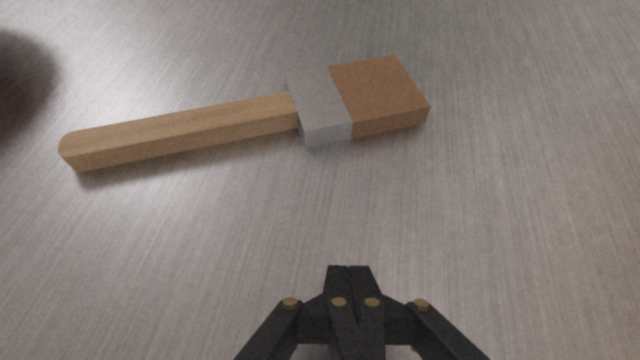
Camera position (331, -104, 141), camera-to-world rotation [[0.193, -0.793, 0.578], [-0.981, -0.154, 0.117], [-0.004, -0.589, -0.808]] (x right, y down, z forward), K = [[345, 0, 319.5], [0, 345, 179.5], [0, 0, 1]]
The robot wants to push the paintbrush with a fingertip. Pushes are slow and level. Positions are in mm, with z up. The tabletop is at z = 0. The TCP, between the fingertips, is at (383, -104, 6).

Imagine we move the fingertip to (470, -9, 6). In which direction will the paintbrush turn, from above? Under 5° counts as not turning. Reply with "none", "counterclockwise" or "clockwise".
clockwise

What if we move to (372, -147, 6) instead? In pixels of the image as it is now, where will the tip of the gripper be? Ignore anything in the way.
(460, 325)

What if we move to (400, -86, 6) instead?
(312, 230)
